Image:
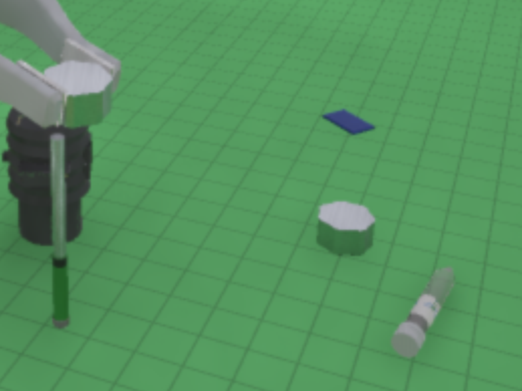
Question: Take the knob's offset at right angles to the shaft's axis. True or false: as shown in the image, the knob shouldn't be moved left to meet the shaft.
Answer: False

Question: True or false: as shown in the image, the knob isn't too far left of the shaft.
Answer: True

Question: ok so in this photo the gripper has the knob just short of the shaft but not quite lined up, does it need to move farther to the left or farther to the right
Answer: farther to the left

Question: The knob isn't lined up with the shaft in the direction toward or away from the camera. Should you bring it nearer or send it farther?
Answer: Farther

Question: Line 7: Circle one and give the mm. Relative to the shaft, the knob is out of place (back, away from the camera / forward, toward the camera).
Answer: Forward, toward the camera, 6.0 mm

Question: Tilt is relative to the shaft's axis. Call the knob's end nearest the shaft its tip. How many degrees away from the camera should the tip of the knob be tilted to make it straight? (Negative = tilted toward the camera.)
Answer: -6°

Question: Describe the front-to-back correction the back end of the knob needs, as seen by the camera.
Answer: Leaning away from the camera

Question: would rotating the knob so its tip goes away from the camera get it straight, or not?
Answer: no
